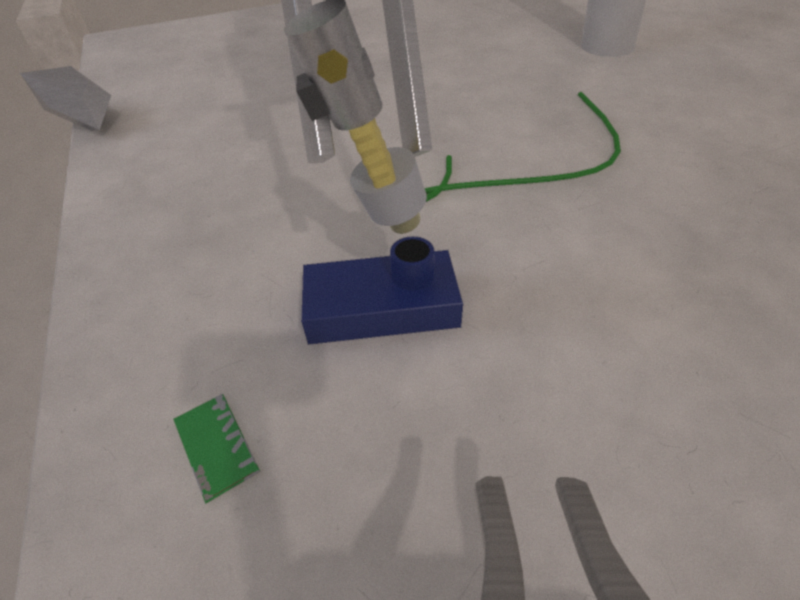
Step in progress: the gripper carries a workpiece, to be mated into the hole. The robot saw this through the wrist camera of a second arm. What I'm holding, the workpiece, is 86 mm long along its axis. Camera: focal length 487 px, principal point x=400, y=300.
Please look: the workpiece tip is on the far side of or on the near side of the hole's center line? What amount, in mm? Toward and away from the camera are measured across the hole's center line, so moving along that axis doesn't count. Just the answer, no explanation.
Far side, 4 mm
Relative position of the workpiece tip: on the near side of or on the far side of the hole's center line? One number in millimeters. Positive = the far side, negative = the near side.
4
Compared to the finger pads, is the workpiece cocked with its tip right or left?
Right
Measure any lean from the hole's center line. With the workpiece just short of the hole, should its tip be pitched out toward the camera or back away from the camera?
Out toward the camera
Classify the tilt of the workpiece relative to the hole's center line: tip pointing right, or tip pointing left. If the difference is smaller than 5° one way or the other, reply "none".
Right
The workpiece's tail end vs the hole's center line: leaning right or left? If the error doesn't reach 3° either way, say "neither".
Left
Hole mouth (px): x=412, y=250
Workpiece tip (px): x=405, y=222
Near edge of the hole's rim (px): x=412, y=262
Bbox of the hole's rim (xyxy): [394, 239, 429, 262]
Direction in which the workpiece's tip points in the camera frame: [0.32, 0.60, 0.73]
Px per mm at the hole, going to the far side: 1.5
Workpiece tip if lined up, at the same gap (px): x=411, y=228
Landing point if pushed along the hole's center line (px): x=406, y=244
